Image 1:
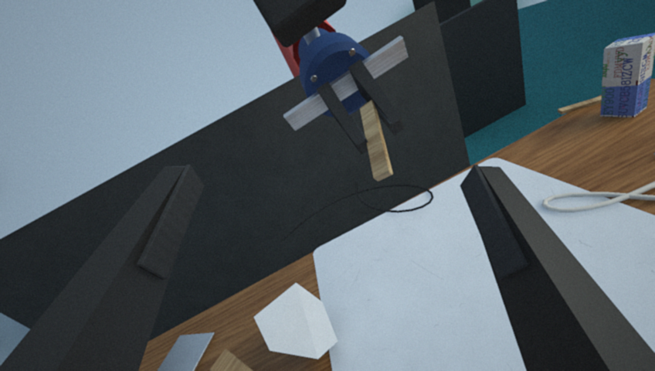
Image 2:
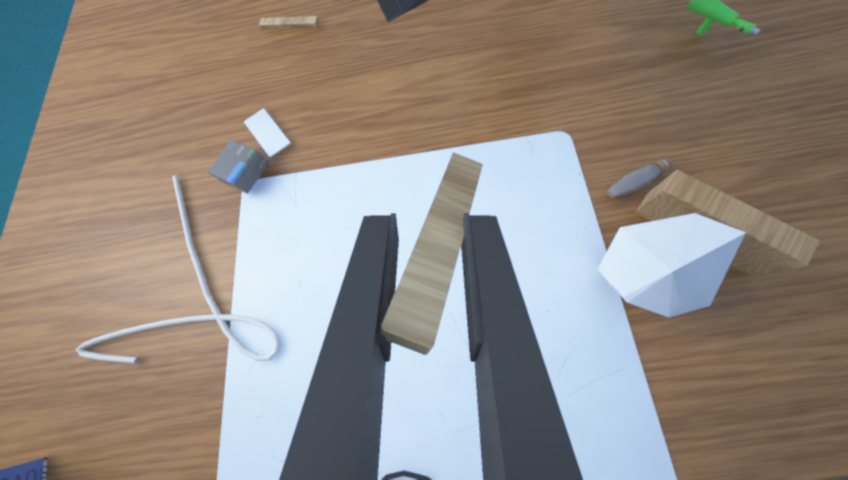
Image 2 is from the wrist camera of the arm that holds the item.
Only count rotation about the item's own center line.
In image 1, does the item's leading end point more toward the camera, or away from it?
toward
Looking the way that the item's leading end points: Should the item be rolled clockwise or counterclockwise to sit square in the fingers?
counterclockwise
